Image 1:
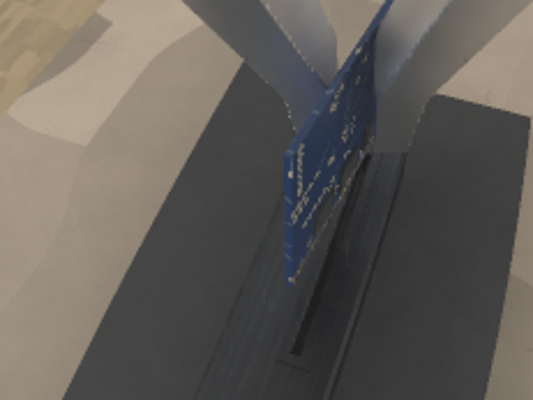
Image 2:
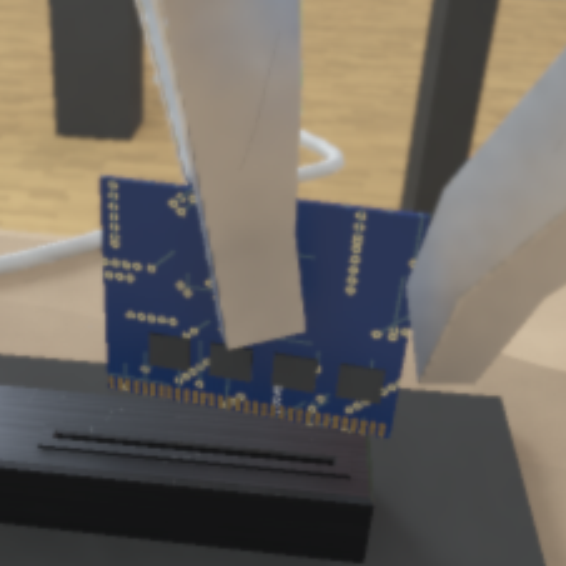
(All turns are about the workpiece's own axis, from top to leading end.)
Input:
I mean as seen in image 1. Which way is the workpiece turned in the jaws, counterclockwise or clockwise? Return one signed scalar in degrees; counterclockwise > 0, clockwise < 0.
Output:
-24

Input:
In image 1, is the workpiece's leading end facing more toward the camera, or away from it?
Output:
away

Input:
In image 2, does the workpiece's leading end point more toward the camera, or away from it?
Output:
away
